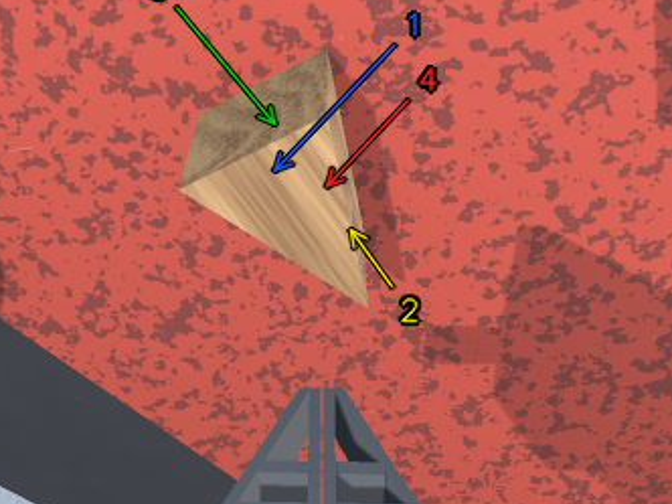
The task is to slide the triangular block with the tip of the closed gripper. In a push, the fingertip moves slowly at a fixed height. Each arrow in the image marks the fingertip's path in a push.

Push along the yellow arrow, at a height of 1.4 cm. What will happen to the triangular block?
It slides along with almost no turn.
